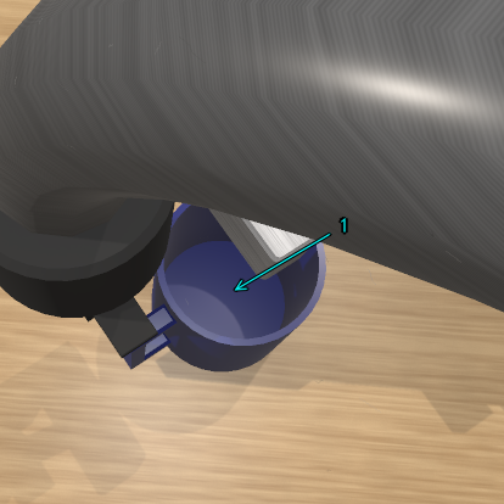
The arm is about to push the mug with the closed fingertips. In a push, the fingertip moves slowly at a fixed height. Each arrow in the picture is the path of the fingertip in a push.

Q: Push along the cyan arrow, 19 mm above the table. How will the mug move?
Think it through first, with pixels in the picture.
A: The push goes from [329, 234] to [235, 289].
In the picture, it goes mostly left.
The center of mass is at [219, 293]. Projected to the push's height, it's at [215, 302].
The push's line passes through the center of mass.
Pushing left, through the center of mass, slides it with almost no turn.
Answer: It slides along with almost no turn.
